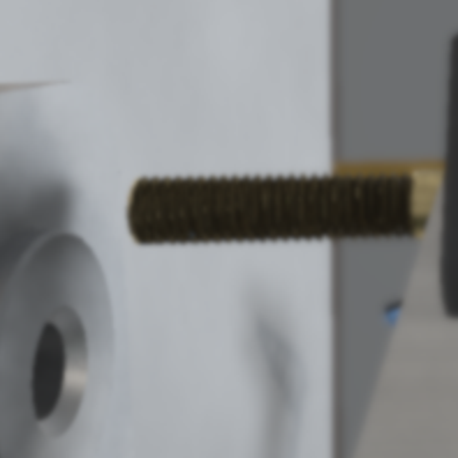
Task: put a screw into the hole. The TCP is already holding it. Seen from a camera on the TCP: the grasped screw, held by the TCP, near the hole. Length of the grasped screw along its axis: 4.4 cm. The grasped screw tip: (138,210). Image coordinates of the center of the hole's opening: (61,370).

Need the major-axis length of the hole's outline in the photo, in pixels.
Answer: 99

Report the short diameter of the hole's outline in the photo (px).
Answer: 41

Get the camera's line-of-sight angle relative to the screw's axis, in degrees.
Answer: 70

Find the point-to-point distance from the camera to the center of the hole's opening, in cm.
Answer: 9.5 cm

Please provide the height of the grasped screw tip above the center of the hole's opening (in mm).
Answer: 3

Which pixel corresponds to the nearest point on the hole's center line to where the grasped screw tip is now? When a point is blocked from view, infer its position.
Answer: (99,370)

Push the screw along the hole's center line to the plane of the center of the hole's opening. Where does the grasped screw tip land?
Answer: (104,211)

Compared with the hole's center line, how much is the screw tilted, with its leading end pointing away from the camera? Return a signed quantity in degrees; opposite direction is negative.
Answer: 0

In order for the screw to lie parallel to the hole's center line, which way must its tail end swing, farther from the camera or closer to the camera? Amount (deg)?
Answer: 0°

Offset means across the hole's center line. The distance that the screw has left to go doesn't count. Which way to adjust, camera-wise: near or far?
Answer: Near.

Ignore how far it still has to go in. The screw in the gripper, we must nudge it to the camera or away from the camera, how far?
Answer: To the camera, 7 mm.

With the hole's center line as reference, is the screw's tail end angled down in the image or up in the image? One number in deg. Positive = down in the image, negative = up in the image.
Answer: 0

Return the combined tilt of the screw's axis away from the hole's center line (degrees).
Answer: 0
